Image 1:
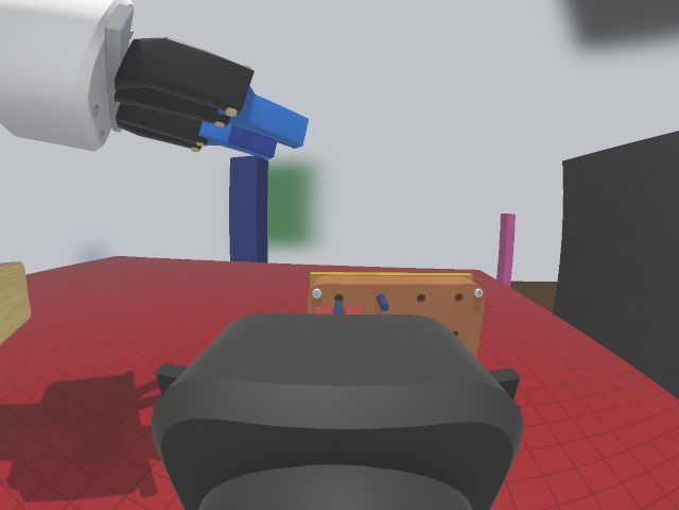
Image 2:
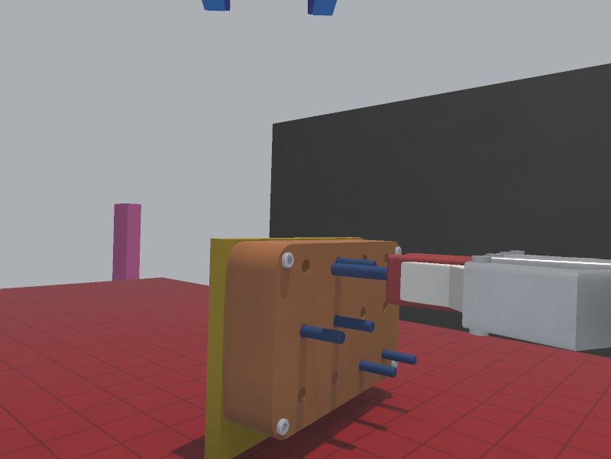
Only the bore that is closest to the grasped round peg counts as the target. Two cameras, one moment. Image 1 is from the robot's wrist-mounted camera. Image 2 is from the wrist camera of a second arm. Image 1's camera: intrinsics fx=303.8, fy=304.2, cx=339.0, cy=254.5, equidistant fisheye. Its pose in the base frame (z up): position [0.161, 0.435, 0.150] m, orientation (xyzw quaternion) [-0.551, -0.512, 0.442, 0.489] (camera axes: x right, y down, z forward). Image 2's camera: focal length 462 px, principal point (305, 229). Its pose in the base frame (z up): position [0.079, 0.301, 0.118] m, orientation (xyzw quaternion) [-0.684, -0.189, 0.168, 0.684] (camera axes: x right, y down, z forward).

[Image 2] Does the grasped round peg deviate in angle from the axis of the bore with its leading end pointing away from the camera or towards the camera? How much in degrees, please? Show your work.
If it were straight, the grasped round peg would be seen about 60° from end-on
It's seen about 60° from end-on
Its back end leans 60 - 60 = 0°
So: 0°
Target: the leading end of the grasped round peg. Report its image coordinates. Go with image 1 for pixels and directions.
(338, 304)
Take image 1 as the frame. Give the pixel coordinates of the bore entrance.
(338, 298)
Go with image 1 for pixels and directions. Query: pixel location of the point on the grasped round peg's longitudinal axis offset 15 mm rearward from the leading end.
(338, 313)
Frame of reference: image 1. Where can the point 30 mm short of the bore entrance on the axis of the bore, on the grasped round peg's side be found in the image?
(338, 315)
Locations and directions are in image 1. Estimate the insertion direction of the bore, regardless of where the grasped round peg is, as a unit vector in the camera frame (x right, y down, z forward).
[0.00, -0.13, 0.99]
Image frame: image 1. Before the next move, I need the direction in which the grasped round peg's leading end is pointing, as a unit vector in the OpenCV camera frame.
[0.00, -0.13, 0.99]
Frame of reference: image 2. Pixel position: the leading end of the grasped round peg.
(333, 269)
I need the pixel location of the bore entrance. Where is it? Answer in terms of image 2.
(305, 266)
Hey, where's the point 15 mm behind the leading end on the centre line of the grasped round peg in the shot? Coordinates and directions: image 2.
(372, 272)
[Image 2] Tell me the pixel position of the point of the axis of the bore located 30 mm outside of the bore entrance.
(380, 273)
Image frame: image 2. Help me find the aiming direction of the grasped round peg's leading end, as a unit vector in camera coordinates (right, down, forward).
[-0.83, -0.03, 0.56]
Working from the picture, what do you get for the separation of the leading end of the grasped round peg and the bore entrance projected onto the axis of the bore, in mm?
11.8 mm
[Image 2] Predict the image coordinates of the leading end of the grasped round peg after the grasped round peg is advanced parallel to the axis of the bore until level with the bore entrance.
(305, 266)
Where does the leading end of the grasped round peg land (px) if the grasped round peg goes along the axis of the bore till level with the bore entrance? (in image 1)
(338, 298)
